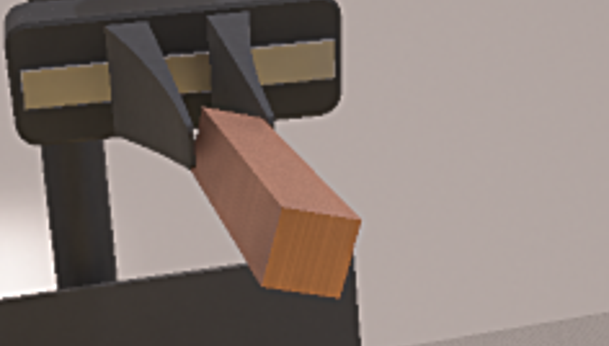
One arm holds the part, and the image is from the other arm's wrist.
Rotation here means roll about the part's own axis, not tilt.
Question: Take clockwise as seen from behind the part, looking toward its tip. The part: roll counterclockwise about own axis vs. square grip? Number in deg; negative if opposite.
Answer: 16.3
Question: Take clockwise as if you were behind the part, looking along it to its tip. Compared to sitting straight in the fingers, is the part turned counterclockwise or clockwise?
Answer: counterclockwise
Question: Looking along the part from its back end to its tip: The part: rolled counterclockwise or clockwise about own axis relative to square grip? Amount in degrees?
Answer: 16.3° counterclockwise
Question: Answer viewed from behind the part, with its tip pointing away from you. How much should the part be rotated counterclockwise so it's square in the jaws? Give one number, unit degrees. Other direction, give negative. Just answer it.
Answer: -16.3
